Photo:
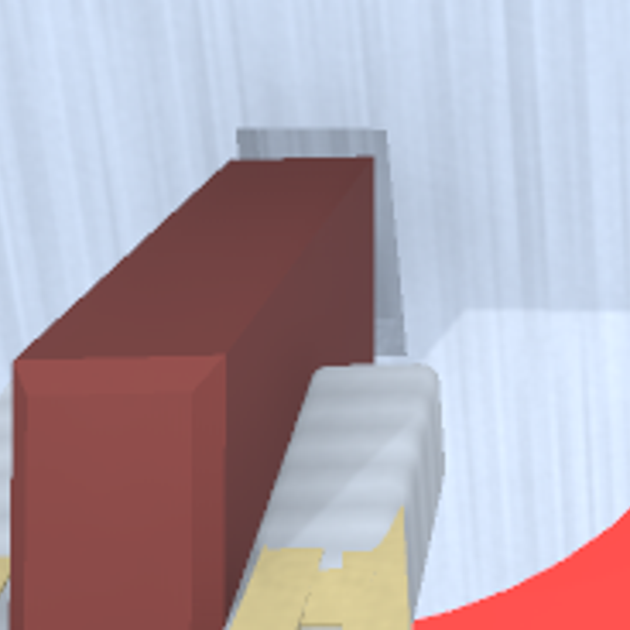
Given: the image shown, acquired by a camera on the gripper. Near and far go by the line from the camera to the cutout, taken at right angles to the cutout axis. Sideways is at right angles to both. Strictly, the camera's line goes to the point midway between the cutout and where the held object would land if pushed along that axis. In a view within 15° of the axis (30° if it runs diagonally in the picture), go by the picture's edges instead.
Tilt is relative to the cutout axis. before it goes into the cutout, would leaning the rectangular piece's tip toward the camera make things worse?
no

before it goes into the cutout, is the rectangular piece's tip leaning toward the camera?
no
